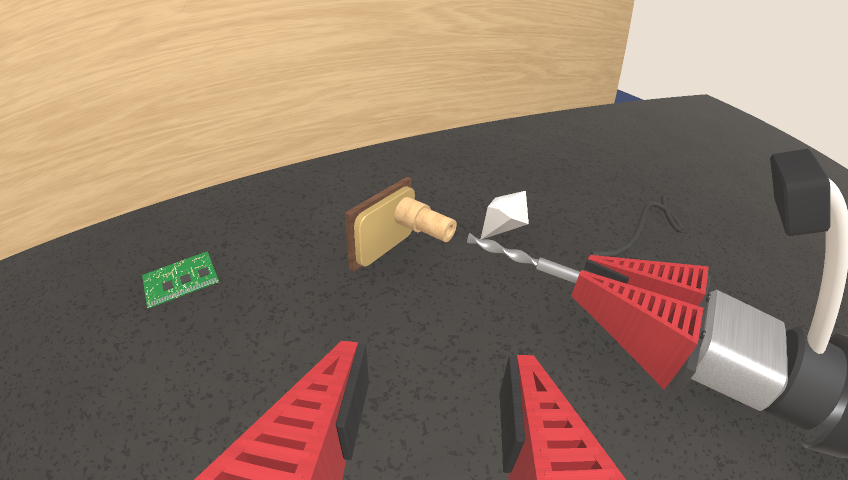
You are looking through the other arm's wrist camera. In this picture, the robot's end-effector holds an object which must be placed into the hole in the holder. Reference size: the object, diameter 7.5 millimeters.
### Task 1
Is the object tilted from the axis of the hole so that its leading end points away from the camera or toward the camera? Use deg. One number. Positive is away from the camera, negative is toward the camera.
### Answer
-4.6
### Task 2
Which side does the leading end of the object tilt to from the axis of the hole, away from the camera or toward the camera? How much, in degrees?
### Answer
Toward, 4.6°
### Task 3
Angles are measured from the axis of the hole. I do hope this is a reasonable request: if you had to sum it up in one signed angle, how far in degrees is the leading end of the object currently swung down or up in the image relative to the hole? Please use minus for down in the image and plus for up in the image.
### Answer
-4.2°
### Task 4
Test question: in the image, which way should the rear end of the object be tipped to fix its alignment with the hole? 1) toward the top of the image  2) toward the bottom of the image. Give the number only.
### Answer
2
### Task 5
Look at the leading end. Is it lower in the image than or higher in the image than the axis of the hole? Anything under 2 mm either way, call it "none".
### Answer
none
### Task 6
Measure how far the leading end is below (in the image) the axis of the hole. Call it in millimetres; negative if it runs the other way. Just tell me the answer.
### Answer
-1
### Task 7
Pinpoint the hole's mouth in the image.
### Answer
x=450, y=231
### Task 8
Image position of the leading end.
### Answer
x=468, y=237
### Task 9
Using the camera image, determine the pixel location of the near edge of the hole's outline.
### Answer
x=447, y=230
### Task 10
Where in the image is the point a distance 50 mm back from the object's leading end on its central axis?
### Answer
x=542, y=264
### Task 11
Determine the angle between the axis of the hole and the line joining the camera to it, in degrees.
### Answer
66.0°
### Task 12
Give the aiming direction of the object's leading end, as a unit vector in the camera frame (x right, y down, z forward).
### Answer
[-0.87, -0.32, 0.38]
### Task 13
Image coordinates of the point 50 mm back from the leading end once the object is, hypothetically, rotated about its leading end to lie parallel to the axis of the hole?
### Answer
x=539, y=269
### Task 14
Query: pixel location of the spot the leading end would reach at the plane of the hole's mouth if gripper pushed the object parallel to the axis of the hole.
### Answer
x=450, y=229
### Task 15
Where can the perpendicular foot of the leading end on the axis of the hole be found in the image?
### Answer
x=467, y=239
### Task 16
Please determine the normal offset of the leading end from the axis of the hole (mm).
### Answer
1 mm
